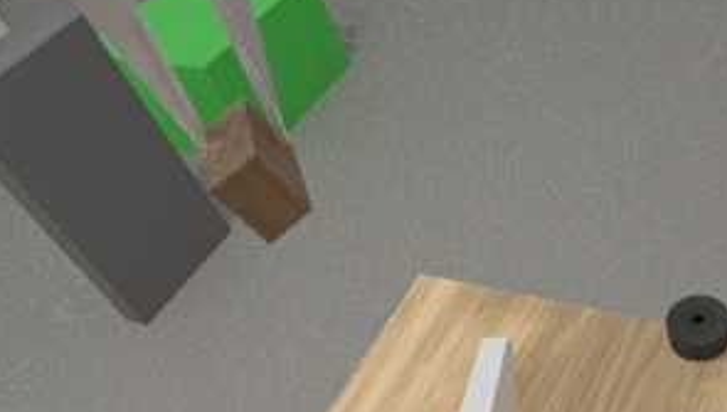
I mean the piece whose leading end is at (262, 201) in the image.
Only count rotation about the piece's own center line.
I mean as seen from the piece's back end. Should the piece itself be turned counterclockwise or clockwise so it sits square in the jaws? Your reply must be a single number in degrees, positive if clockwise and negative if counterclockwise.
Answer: -18
